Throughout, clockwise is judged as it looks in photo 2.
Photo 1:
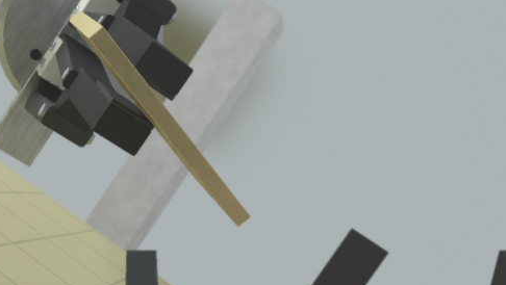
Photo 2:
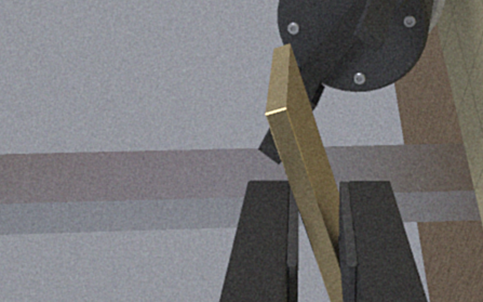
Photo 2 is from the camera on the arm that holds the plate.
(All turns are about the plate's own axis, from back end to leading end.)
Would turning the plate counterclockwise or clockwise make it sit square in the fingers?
clockwise
